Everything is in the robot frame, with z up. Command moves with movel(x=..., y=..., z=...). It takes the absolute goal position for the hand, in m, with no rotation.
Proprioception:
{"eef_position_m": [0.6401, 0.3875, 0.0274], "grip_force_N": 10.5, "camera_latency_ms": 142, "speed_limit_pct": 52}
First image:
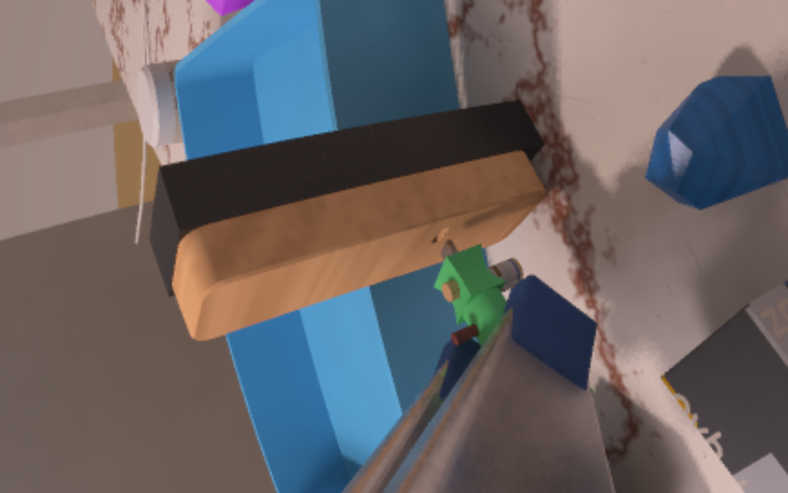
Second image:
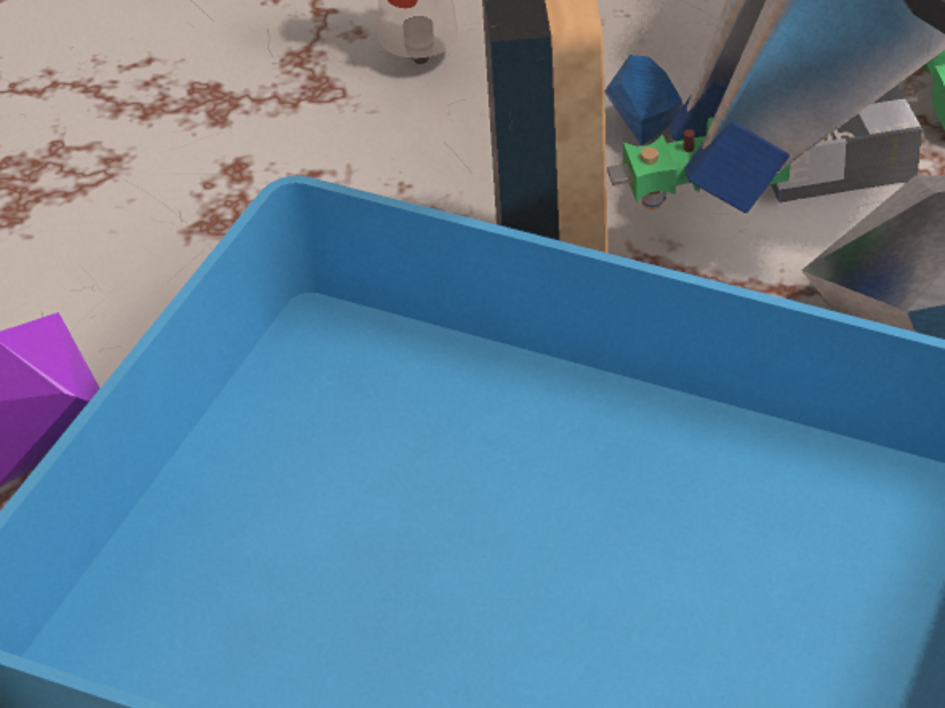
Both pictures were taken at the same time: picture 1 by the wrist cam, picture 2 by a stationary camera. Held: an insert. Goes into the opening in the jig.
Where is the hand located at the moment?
[0.6401, 0.3875, 0.0274]
